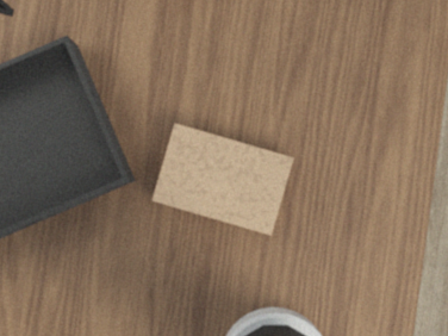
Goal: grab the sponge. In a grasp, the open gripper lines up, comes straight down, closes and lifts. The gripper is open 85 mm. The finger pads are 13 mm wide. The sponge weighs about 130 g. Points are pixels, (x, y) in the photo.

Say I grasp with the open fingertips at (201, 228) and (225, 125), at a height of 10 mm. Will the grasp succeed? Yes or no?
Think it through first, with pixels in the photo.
Way in: clear.
The fingers overlap it by 17 mm from their tips.
Width at the pads: 63 mm
Once gripped, the pads press on it head-on.
Weight: about 130 g
Center of mass: (223, 179), 8 mm horizontally from the middle of where it's gripped
The pads can hold that.
Answer: Yes
